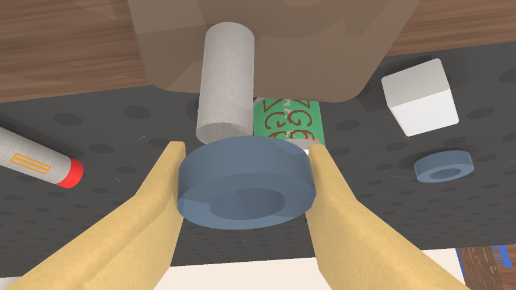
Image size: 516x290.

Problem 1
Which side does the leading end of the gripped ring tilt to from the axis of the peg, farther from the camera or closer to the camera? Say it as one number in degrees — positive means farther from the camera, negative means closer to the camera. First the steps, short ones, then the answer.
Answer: Leading end at (244, 171)
10 mm back along its center line: (247, 206)
If it were straight, that would be at (243, 207)
The difference has a component of 1.4 px closer to the camera
At about 1.1 px/mm, that's 1.4 / 1.1 = 1.3 mm
Its rear end leans asin(1.3 / 10) = 7° that way, so its leading end points farther from the camera
Answer: 7
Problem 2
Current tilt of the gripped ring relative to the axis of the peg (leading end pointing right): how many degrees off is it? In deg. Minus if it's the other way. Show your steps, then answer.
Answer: Leading end at (244, 171)
10 mm back along its center line: (247, 206)
If it were straight, that would be at (243, 207)
The difference has a component of 3.6 px right
At about 3.89 px/mm, that's 3.6 / 3.89 = 0.9 mm
Its rear end leans asin(0.9 / 10) = 5° that way, so its leading end points left
Answer: -5
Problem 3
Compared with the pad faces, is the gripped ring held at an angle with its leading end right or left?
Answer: Left
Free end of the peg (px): (224, 136)
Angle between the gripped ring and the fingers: 33°
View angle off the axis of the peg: 63°
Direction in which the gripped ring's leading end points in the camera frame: [-0.08, -0.84, 0.54]
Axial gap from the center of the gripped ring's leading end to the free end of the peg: 10.6 mm
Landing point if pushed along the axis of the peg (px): (245, 136)
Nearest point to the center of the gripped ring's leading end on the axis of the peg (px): (222, 171)
